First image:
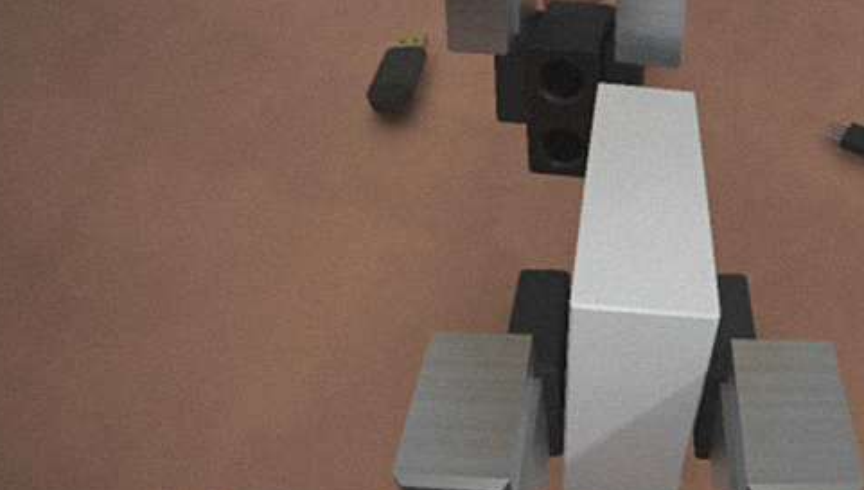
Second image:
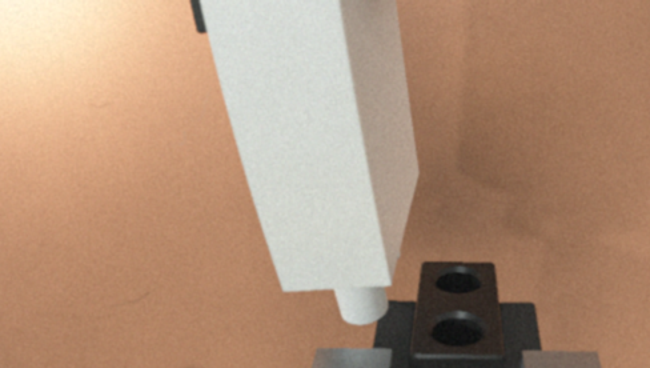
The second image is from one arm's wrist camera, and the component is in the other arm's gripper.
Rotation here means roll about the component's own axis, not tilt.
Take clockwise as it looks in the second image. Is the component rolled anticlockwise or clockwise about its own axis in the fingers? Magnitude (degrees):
4 degrees clockwise

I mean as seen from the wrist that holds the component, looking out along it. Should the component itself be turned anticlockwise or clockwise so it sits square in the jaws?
Anticlockwise
